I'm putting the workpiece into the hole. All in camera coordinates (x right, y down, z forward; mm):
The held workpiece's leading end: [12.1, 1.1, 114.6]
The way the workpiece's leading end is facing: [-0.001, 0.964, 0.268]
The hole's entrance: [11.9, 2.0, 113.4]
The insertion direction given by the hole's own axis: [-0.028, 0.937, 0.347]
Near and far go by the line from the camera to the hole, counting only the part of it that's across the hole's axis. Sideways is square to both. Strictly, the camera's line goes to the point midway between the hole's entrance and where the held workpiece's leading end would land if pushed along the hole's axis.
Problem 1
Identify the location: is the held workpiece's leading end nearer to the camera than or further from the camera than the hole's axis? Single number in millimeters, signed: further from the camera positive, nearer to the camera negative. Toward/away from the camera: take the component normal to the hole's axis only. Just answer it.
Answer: 1.5
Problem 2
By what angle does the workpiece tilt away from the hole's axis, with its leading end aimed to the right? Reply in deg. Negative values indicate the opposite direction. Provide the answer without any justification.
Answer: 2
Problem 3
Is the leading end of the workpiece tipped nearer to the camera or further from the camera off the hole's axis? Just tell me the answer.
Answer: nearer
